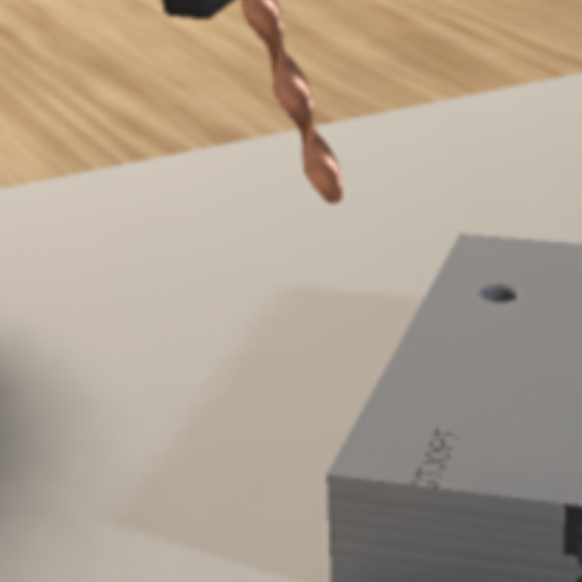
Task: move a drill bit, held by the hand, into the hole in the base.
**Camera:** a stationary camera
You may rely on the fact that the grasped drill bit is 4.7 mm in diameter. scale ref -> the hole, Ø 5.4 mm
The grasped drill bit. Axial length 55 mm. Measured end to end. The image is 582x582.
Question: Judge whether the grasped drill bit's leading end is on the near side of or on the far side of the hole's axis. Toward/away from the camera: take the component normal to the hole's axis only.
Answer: near side
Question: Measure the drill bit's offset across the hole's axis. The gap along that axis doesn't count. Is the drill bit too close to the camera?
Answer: Yes.
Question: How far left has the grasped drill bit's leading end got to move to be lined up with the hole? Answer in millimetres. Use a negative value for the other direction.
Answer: -24
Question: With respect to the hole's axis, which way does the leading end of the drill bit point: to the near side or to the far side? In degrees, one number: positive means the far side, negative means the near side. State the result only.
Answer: +2
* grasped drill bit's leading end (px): [332, 198]
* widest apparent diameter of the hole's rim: 34 px
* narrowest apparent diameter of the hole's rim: 15 px
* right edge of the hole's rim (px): [517, 293]
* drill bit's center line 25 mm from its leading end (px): [268, 30]
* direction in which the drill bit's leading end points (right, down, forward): [0.33, 0.90, 0.28]
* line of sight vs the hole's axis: 65 degrees
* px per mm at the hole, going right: 6.4
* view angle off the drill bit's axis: 68 degrees
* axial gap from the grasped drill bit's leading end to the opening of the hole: 30 mm
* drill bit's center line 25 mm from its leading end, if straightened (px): [326, 18]
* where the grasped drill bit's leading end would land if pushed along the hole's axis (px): [339, 397]
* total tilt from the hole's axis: 17 degrees
